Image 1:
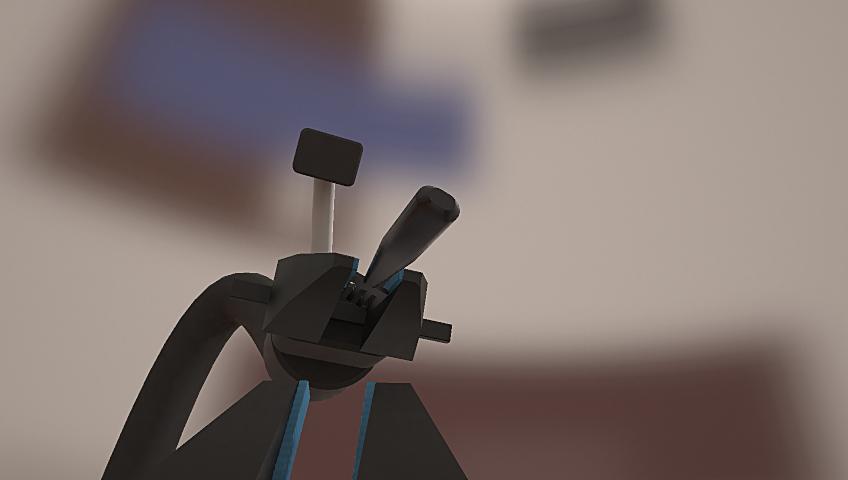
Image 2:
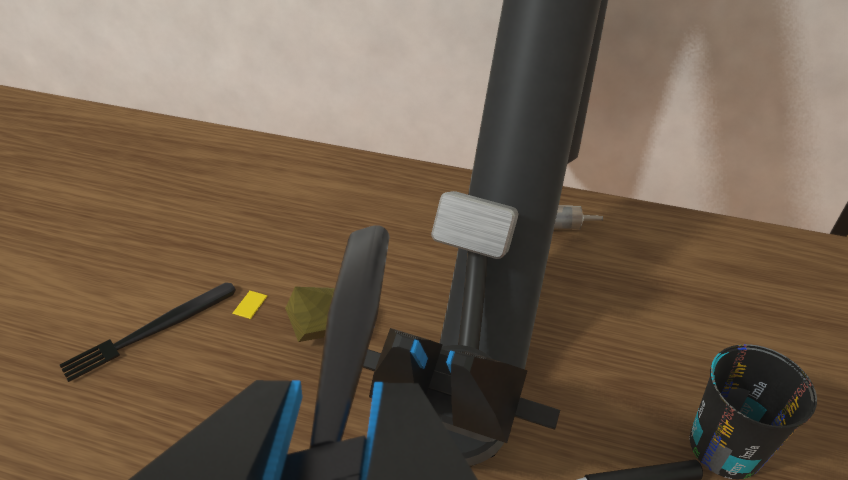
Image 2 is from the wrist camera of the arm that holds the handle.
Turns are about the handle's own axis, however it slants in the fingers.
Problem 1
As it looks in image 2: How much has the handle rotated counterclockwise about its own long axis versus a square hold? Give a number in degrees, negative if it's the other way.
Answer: 19
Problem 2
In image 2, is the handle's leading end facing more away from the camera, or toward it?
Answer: away
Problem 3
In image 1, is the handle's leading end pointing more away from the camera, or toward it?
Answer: toward
